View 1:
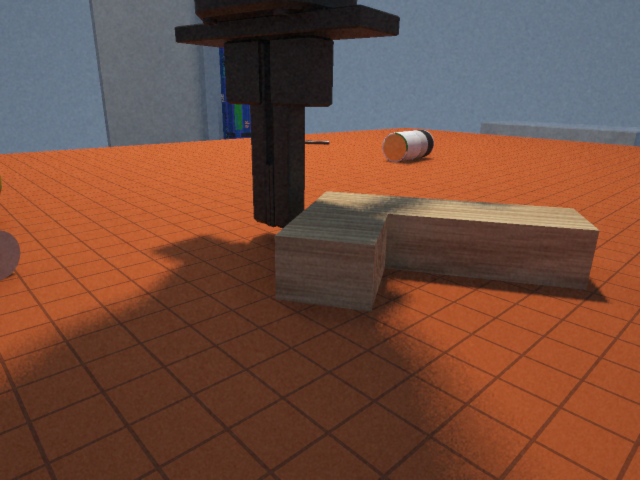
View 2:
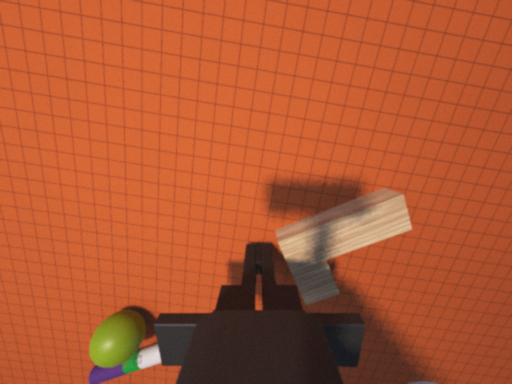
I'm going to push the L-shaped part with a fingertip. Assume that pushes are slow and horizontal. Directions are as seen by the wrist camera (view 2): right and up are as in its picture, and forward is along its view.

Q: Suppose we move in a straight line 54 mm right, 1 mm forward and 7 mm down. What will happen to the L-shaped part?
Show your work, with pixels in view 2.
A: The push goes from (258, 248) to (323, 256).
In view 2, it goes mostly right.
The center of mass is at (330, 242).
The push's line passes below the center of mass.
Pushing right, below the center of mass, turns it counterclockwise.
Answer: It slides, and turns counterclockwise by about 20° (seen from above).
